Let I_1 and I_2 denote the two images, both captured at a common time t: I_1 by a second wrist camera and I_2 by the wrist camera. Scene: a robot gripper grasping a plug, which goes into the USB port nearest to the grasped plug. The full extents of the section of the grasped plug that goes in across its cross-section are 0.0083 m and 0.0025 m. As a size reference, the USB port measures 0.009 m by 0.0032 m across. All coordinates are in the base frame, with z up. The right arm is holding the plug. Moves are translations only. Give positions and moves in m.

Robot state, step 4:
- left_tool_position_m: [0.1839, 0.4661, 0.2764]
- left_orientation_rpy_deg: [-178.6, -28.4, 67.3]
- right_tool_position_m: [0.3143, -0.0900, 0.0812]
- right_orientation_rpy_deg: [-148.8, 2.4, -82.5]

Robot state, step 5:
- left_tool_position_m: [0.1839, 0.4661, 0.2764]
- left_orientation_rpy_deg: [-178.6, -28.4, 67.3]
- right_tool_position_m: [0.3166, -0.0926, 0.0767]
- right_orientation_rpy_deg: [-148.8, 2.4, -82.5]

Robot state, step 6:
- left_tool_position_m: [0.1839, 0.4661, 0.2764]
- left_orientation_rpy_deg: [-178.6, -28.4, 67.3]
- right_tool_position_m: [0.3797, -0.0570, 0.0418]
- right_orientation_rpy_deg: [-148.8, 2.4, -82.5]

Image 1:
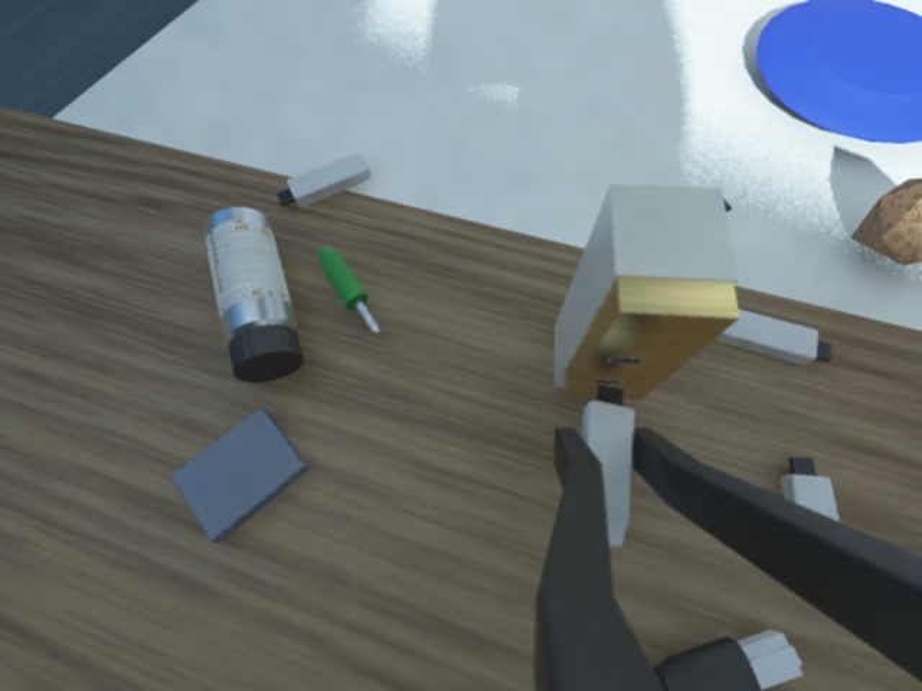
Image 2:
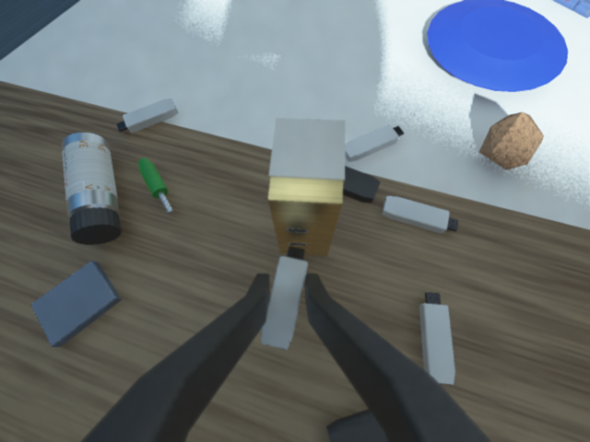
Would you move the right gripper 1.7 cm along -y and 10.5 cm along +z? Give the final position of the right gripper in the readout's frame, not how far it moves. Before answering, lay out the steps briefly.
Now at [0.3797, -0.0570, 0.0418]
Move by [0.0000, -0.0170, 0.1050]
x: 0.3797 + 0.0000 = 0.3797
y: -0.0570 - 0.0170 = -0.0740
z: 0.0418 + 0.1050 = 0.1468
Answer: [0.3797, -0.0740, 0.1468]
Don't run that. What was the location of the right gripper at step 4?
[0.3143, -0.0900, 0.0812]
